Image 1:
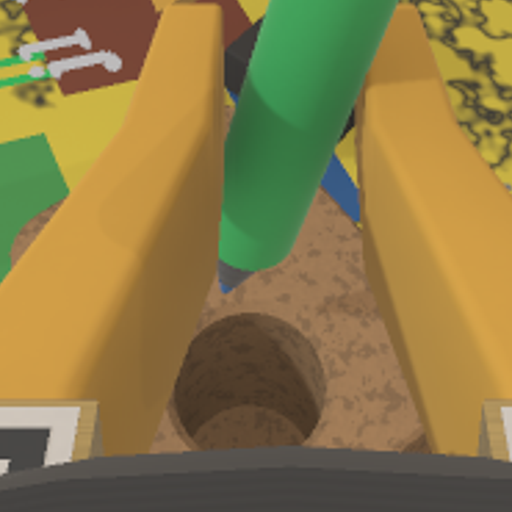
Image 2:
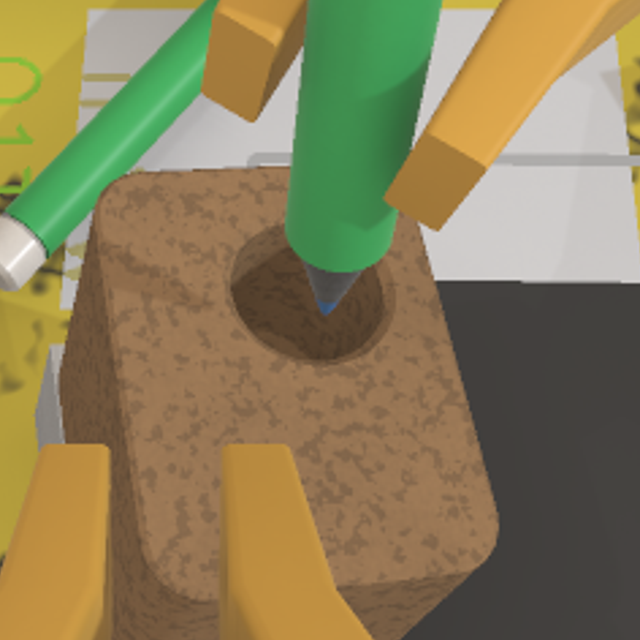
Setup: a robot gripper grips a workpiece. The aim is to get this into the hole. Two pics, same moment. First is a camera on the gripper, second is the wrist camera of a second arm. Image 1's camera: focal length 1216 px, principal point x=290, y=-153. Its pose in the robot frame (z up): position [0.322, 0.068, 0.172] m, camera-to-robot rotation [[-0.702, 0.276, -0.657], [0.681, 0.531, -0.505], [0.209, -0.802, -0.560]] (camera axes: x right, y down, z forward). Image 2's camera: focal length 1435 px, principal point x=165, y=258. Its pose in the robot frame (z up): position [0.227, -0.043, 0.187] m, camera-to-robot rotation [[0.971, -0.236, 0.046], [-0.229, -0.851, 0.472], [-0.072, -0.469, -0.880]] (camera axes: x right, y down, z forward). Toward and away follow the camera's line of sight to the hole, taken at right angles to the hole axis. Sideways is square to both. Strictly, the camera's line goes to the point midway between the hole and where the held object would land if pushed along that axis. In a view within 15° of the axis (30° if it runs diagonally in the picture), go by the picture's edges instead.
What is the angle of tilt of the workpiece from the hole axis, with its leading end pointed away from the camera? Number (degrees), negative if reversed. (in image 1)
0

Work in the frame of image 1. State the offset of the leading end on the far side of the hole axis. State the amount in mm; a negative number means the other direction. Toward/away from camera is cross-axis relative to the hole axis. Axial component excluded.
+7.1

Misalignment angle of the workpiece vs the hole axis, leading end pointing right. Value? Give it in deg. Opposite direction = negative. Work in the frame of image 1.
-10

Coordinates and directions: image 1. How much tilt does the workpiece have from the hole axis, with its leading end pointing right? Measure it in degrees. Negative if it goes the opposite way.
-10
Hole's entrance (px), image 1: x=250, y=381
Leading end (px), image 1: x=225, y=289
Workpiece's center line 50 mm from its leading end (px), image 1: x=324, y=21
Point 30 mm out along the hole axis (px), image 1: x=252, y=252
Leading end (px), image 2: x=325, y=310
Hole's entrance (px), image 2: x=309, y=285
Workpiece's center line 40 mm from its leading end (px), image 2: x=367, y=44
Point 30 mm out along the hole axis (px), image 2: x=386, y=133
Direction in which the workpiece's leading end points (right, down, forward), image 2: [0.00, 0.57, 0.82]
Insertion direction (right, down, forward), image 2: [-0.15, 0.49, 0.86]
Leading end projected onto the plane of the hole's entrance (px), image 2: x=306, y=345
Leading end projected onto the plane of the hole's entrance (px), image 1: x=225, y=322
